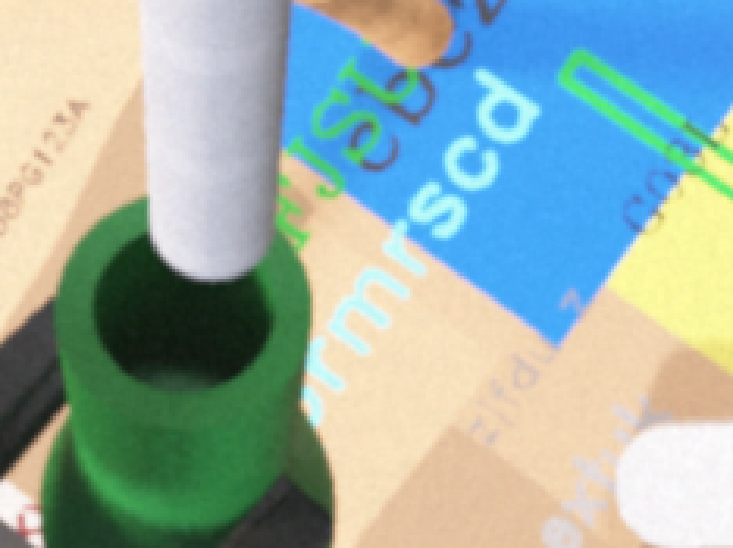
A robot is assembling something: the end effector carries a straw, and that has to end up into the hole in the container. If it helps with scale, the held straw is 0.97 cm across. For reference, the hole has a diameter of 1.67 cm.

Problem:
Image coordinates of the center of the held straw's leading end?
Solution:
[213, 222]

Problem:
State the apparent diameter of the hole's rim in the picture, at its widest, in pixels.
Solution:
183 px

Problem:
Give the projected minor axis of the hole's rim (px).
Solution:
168 px

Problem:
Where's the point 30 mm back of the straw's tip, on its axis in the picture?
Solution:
[216, 27]

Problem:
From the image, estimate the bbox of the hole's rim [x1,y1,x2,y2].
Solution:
[92, 224, 275, 393]

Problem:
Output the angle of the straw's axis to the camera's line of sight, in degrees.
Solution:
25°

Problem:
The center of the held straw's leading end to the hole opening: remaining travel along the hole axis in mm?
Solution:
28 mm

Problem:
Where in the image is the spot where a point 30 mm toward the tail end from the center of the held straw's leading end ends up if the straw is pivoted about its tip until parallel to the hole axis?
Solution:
[216, 27]

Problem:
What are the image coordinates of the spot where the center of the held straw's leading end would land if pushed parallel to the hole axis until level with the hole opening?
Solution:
[211, 354]

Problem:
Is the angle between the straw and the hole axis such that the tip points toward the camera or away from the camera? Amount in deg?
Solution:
0°

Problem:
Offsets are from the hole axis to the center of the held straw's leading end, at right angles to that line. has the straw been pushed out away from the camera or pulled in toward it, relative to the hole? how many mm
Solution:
pulled in toward the camera, 5 mm

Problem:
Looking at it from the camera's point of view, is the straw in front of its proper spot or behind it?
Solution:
front
